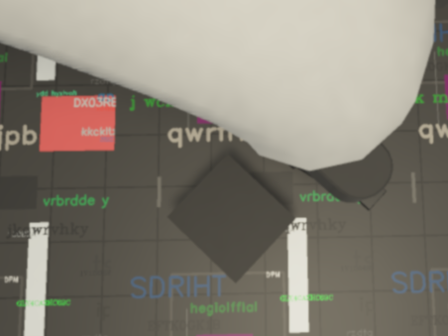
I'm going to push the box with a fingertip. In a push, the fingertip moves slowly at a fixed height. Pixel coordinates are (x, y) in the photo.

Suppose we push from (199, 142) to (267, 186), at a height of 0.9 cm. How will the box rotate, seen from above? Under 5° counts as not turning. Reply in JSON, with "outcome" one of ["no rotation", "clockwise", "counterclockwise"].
{"outcome": "clockwise"}
